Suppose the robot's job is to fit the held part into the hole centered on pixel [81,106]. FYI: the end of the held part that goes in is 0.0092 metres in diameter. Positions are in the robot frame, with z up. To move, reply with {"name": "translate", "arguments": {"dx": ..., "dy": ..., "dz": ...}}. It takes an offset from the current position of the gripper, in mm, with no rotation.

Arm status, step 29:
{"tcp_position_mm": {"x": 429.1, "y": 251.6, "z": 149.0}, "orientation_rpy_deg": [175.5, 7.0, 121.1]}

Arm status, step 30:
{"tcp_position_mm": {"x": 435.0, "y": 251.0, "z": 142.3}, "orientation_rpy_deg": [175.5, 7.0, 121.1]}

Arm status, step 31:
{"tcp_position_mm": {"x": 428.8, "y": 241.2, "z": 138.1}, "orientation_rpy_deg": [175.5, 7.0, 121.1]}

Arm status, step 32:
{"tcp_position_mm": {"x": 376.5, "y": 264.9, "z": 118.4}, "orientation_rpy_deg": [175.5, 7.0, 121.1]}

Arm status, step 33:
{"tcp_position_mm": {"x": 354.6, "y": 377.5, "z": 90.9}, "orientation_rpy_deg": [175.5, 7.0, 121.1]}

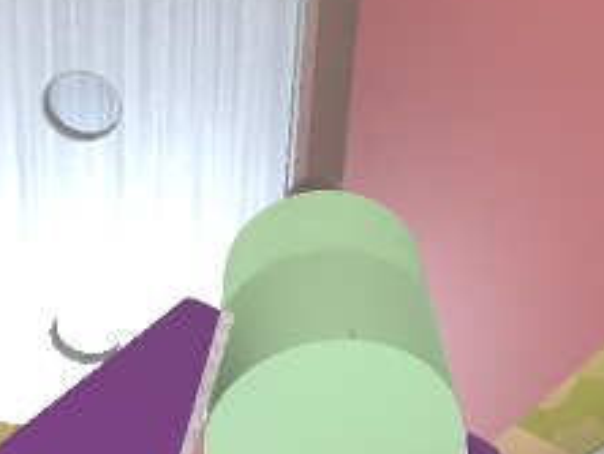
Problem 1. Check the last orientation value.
[175.5, 7.0, 121.1]

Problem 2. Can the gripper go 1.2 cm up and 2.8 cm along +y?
{"name": "translate", "arguments": {"dx": 0.0, "dy": 28.0, "dz": 12.0}}

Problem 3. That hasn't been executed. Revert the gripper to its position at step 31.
{"name": "translate", "arguments": {"dx": 74.2, "dy": -136.3, "dz": 47.2}}
